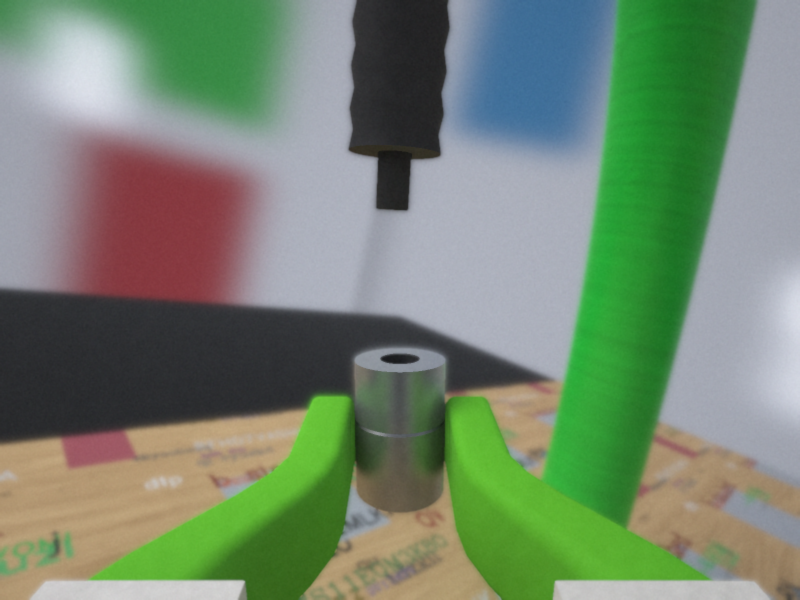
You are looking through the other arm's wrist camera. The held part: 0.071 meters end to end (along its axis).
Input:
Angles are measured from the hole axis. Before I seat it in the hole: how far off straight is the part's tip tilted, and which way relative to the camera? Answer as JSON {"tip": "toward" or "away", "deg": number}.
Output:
{"tip": "away", "deg": 2.6}
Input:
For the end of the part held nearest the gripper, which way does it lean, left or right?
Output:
right
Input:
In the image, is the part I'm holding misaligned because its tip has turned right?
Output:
No
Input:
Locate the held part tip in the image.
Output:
(391, 210)
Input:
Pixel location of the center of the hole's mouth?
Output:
(400, 358)
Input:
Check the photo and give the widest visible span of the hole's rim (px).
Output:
37
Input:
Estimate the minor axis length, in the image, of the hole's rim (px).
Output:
10
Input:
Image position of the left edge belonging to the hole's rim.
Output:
(381, 358)
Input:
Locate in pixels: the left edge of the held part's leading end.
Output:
(375, 209)
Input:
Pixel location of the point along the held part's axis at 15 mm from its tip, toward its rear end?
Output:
(396, 114)
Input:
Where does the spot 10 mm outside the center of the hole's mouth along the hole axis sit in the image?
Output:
(400, 301)
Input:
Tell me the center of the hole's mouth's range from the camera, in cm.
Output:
7.6 cm
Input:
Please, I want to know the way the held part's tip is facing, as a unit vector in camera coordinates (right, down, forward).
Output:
[-0.05, 0.98, 0.18]
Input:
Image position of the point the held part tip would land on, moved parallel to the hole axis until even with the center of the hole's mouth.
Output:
(392, 357)
